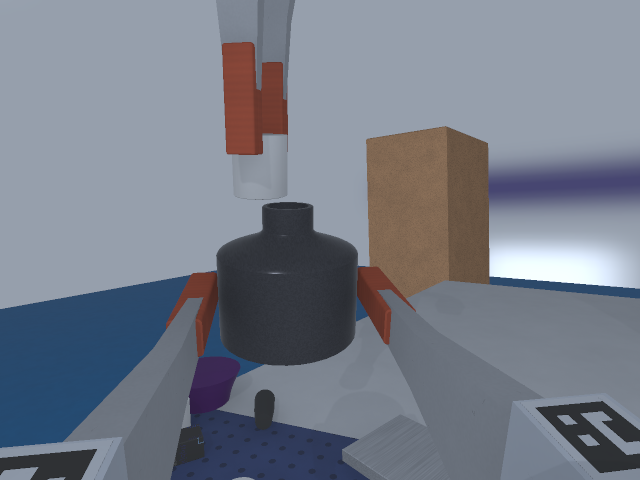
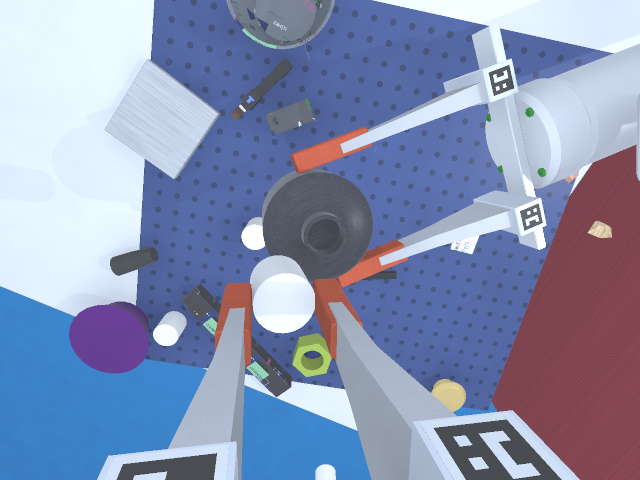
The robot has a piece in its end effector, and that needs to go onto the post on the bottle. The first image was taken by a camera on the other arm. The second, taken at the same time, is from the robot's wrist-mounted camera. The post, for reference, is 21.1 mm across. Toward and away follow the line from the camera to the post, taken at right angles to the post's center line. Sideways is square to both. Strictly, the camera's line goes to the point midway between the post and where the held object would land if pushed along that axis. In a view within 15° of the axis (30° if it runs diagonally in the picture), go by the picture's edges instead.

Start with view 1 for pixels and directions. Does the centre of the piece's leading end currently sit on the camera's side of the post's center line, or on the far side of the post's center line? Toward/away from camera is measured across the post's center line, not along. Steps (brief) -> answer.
View 1: leading end at (260, 194), post at (287, 205)
View 2: leading end at (277, 281), post at (325, 237)
Let g be the gap along the axis, d the offset away from view 1's camera, and s the offset to the right in view 1
s ≈ -11.7 mm
In view 1 it looks 5.3 mm out along the axis: 0.99 g + 0.16 d + 0.01 s = 5.3
In view 2 it looks -30.8 mm across the axis (right is positive): -0.95 d + 0.3 s = -30.8
Solving: g = 0.8 mm, d = 28.7 mm
Final answer: Far side

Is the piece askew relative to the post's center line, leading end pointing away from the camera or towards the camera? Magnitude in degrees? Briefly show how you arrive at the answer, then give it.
If it were straight, the piece would be seen about 83° from end-on
It's seen about 79° from end-on
Its back end leans 83 - 79 = 4° towards the camera, so its leading end points away from the camera
Final answer: Away, 4°

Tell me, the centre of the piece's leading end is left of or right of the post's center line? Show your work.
Leading end at (260, 194), post at (287, 205)
Gap along the axis ≈ 0.9 mm
Pushed straight on, it lands at (261, 196)
Its miss has a component of 26.6 px left
Scale that way ≈ 2.27 px/mm
Offset = 26.6 / 2.27 = 11.7 mm
Final answer: Left

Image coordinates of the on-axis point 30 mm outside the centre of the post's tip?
(287, 129)

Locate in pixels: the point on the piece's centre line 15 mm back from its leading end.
(260, 162)

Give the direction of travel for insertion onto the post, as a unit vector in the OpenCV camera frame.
[-0.01, 0.98, 0.21]

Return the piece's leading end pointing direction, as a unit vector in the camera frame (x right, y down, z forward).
[-0.02, 0.96, 0.27]

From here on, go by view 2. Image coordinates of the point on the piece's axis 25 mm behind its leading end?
(283, 301)

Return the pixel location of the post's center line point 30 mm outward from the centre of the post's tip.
(339, 254)

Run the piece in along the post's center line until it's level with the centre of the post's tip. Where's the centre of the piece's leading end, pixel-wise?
(277, 280)
